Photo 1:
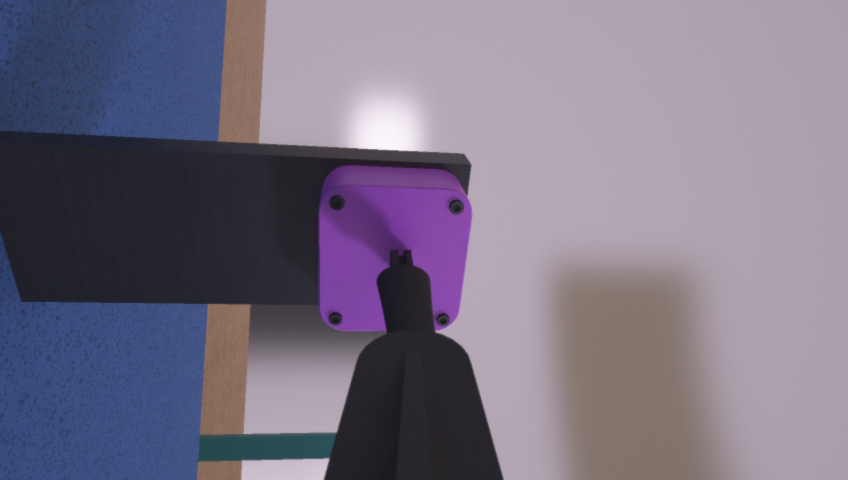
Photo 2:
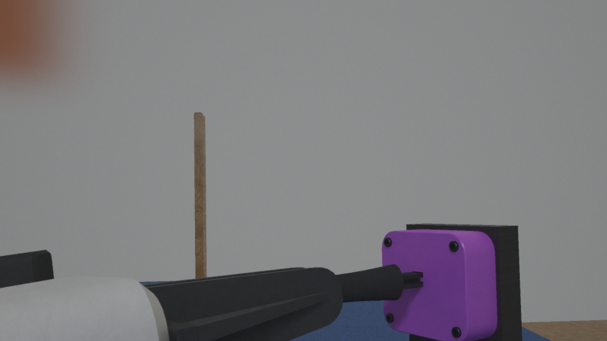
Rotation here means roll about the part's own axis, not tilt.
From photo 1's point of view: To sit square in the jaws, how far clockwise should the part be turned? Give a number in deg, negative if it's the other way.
-6.3
